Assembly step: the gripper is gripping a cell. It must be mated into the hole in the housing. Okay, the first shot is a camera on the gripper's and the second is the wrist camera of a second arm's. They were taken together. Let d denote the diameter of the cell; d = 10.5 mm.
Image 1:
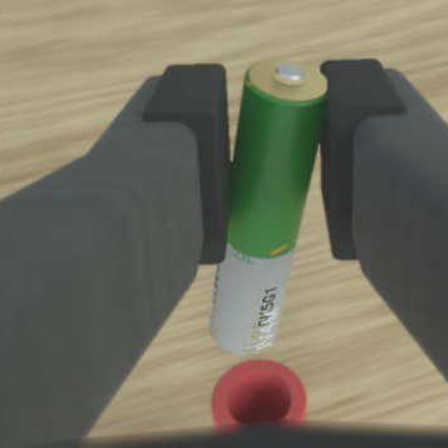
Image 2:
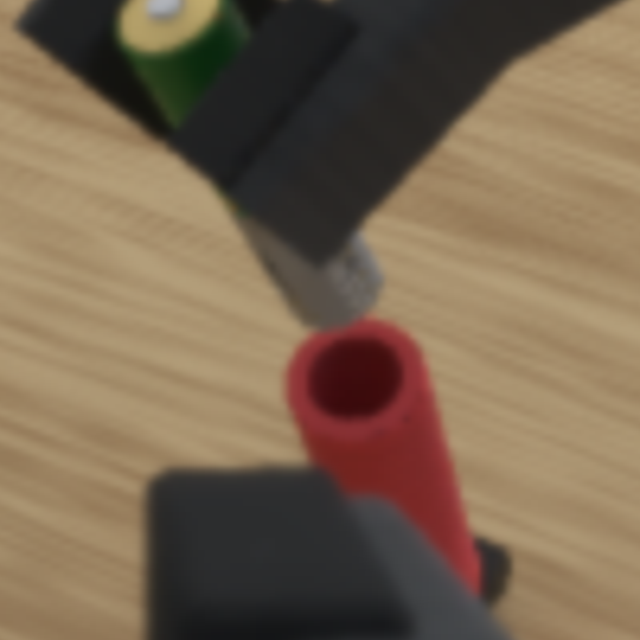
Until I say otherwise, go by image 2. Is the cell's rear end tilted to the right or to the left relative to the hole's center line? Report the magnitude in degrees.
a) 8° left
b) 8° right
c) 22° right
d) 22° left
a

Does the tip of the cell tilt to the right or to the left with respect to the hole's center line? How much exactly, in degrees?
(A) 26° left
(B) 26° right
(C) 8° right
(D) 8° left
C

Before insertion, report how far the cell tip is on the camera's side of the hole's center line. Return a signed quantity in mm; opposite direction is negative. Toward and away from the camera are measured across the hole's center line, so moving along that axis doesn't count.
1.6

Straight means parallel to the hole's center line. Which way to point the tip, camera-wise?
Away from the camera.

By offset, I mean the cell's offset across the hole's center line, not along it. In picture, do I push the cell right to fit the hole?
No
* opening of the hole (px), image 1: [259, 399]
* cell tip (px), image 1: [242, 328]
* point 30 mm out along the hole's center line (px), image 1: [251, 281]
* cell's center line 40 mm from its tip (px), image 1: [283, 107]
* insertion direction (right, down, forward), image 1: [0.03, 0.79, 0.62]
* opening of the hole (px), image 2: [354, 377]
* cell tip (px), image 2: [336, 292]
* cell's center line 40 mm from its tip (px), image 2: [186, 39]
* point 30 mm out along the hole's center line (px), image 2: [305, 226]
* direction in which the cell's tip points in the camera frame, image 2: [0.45, 0.44, 0.78]
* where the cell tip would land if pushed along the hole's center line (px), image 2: [366, 386]
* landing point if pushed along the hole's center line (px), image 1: [248, 399]

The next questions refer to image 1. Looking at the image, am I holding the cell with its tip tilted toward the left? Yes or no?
Yes

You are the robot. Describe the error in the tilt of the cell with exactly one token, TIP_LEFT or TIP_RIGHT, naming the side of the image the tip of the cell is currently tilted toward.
TIP_LEFT
